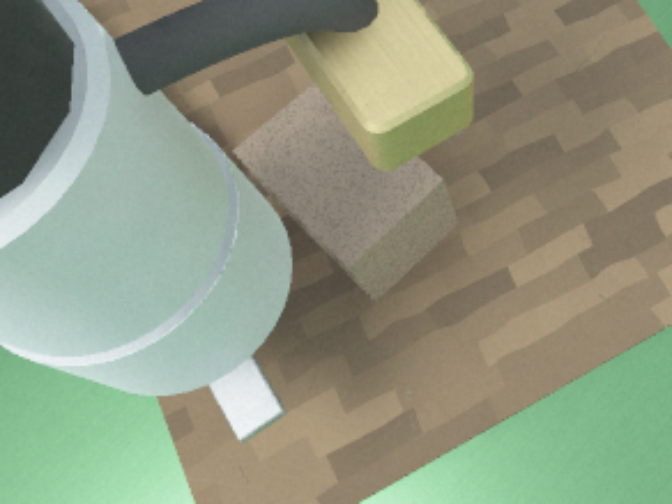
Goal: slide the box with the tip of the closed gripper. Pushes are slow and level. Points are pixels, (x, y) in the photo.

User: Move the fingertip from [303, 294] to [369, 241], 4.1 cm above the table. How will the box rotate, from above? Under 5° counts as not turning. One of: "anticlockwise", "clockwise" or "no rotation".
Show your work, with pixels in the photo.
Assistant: In the photo, it goes mostly right.
The center of mass is at [351, 189]. Projected to the push's height, it's at [341, 173].
The push's line passes below the center of mass.
Pushing right, below the center of mass, turns it counterclockwise.
Answer: anticlockwise
